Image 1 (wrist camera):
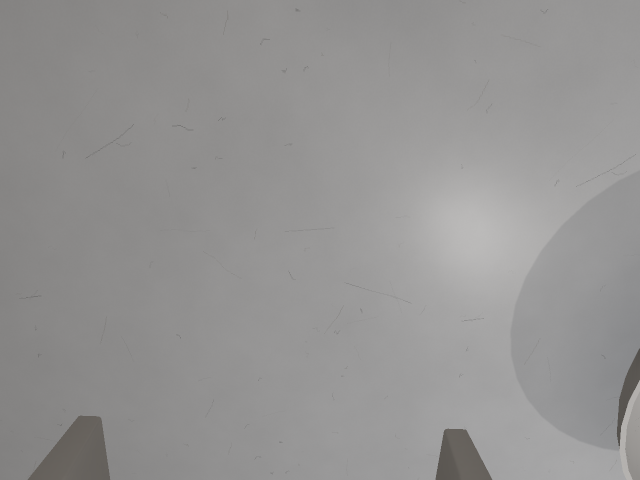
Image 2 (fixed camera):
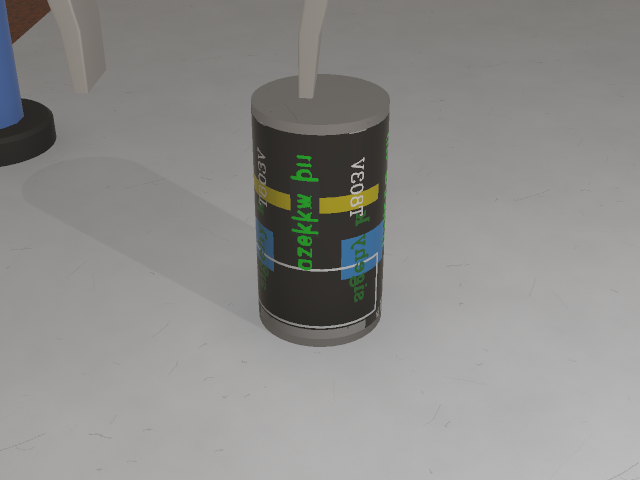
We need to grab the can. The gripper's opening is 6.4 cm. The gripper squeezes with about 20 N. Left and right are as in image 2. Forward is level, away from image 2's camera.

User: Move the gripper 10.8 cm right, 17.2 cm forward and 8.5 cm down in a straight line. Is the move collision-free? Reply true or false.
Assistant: false
